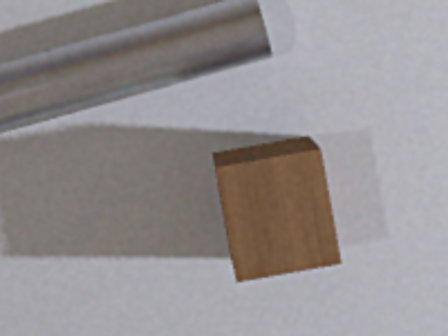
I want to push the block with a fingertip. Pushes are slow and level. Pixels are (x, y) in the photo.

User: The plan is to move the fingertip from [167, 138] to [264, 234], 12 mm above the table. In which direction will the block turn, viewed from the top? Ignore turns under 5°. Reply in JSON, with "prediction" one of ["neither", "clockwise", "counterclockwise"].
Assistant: {"prediction": "counterclockwise"}
